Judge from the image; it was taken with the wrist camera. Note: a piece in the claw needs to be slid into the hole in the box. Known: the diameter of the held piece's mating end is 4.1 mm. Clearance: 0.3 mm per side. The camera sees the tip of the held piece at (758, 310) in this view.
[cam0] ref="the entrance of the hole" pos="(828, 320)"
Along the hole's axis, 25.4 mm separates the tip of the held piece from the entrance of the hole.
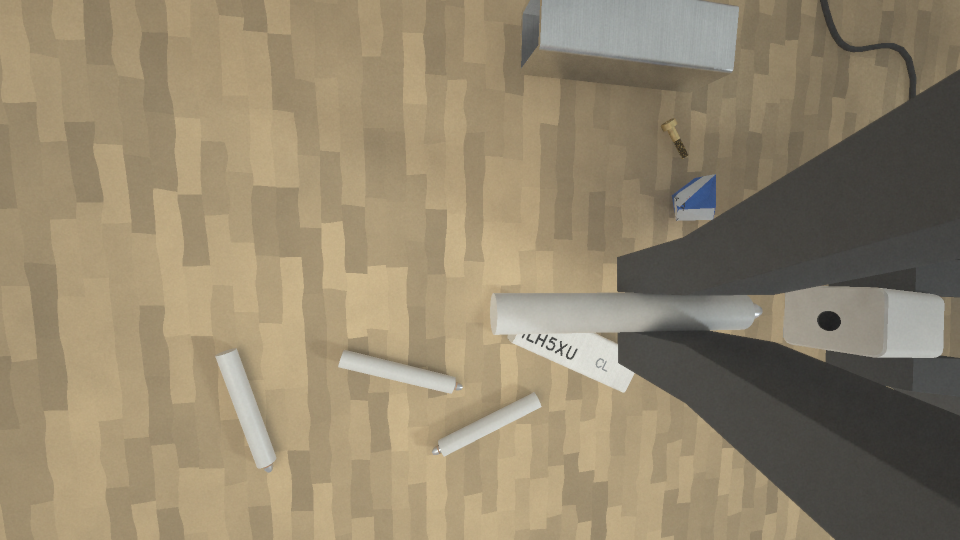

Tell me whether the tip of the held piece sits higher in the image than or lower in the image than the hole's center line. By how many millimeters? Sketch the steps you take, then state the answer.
Tip at (758, 310), hole at (828, 320)
Gap along the axis ≈ 25.4 mm
Pushed straight in, it lands at (828, 315)
Its miss has a component of 5.4 px up in the image
Scale that way ≈ 4.02 px/mm
Offset = 5.4 / 4.02 = 1.3 mm
=> Higher, 1.3 mm
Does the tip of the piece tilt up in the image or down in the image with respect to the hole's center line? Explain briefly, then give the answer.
Tip at (758, 310)
50 mm back along its center line: (546, 313)
If it were straight, that would be at (568, 297)
The difference has a component of 17.7 px down in the image
At about 5.15 px/mm, that's 17.7 / 5.15 = 3.4 mm
Its rear end leans asin(3.4 / 50) = 4° that way, so its tip points up in the image
=> Up
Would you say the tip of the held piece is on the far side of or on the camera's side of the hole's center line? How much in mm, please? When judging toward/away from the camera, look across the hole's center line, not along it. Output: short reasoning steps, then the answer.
Tip at (758, 310), hole at (828, 320)
Gap along the axis ≈ 25.4 mm
Pushed straight in, it lands at (828, 315)
Its miss has a component of 0.2 px away from the camera
Scale that way ≈ 4.76 px/mm
Offset = 0.2 / 4.76 = 0.0 mm
=> 0.0 mm
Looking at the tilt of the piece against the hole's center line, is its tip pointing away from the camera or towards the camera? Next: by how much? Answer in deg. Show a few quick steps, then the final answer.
Tip at (758, 310)
50 mm back along its center line: (546, 313)
If it were straight, that would be at (568, 297)
The difference has a component of 26.7 px away from the camera
At about 2.69 px/mm, that's 26.7 / 2.69 = 9.9 mm
Its rear end leans asin(9.9 / 50) = 11° that way, so its tip points towards the camera
=> Towards, 11°
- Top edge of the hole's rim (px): (828, 311)
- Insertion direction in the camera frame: [0.94, 0.08, 0.34]
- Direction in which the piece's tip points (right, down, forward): [0.99, 0.01, 0.15]
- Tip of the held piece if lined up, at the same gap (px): (758, 316)
